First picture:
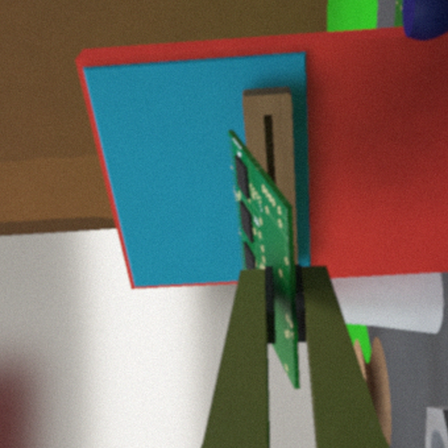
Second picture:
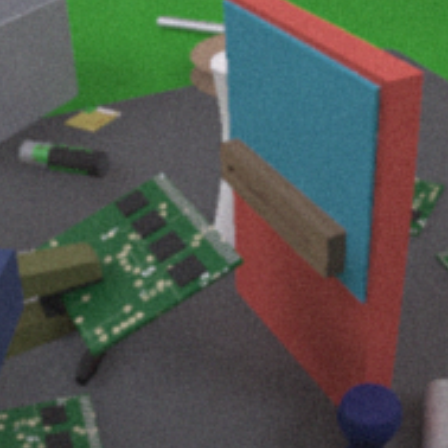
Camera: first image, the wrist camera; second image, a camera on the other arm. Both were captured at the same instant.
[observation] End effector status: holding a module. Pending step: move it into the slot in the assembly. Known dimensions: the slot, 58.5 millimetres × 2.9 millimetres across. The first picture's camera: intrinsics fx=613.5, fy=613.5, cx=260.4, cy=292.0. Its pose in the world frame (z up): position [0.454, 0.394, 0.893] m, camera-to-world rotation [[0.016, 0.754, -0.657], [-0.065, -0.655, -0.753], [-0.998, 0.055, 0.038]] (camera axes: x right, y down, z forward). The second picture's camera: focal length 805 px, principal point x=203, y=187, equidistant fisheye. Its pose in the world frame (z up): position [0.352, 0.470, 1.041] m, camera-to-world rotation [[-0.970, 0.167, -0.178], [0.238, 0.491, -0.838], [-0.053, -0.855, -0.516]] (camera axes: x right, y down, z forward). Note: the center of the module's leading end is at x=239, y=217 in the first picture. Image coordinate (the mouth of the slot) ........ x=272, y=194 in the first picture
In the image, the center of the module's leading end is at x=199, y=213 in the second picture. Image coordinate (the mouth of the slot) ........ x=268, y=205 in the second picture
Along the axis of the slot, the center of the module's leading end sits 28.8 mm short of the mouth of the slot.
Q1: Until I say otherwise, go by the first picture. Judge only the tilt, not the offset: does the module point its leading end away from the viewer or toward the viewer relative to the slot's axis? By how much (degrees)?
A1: 2° away

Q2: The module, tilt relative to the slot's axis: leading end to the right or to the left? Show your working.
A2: Leading end at x=239, y=217
50 mm back along its center line: x=294, y=308
If it were straight, that would be at x=233, y=318
The difference has a component of 60.2 px to the right
At about 4.02 px/mm, that's 60.2 / 4.02 = 15.0 mm
Its tail end leans asin(15.0 / 50) = 17° that way, so its leading end points to the left
=> Left

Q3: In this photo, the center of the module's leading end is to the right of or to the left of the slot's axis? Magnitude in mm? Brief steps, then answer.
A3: Leading end at x=239, y=217, slot at x=272, y=194
Gap along the axis ≈ 28.8 mm
Pushed straight in, it lands at x=241, y=175
Its miss has a component of 31.5 px to the left
Scale that way ≈ 2.82 px/mm
Offset = 31.5 / 2.82 = 11.2 mm
=> 11.2 mm left

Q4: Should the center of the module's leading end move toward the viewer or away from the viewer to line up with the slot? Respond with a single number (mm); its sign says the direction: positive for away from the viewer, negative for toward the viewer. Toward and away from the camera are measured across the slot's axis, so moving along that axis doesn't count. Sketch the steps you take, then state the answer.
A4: The first picture: leading end at x=239, y=217, slot at x=272, y=194
The second picture: leading end at x=199, y=213, slot at x=268, y=205
Let g be the gap along the axis, d the offset away from the first picture's camera, and s the offset to the right in the first picture
s ≈ -11.2 mm
In the first picture it looks 6.7 mm out along the axis: 0.47 g + 0.88 d + 0.05 s = 6.7
In the second picture it looks 21.1 mm out along the axis: 0.91 g + 0.31 d + 0.27 s = 21.1
Solving: g = 29.0 mm, d = -7.2 mm
=> 7.2
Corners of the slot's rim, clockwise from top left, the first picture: x=263, y=115, x=272, y=114, x=280, y=261, x=273, y=261
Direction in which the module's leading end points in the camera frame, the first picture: [-0.30, -0.55, 0.78]
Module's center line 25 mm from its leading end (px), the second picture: x=131, y=256
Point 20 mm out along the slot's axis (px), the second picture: x=215, y=221
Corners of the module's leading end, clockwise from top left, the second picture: x=163, y=173, x=242, y=257, x=243, y=261, x=164, y=176
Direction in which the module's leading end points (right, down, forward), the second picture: [0.84, -0.51, 0.18]
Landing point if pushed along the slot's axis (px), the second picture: x=280, y=188

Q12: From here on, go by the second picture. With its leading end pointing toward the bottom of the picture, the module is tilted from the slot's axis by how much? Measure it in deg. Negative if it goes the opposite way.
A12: -14

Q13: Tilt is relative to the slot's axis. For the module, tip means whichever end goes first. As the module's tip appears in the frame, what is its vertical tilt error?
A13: Tip tilted up

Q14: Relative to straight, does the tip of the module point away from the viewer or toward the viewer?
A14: toward

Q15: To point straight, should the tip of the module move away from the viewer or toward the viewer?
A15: away
